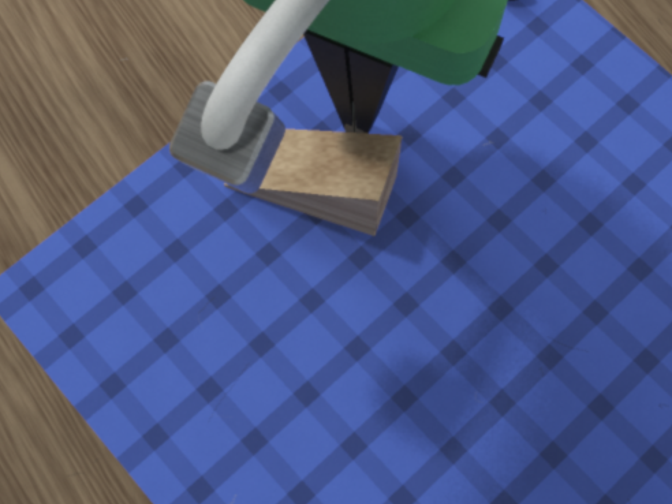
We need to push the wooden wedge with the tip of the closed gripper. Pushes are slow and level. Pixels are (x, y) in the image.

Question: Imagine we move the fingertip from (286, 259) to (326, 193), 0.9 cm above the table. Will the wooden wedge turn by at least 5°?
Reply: No

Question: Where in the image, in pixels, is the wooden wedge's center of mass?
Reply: (332, 176)

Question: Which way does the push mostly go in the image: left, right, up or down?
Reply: up
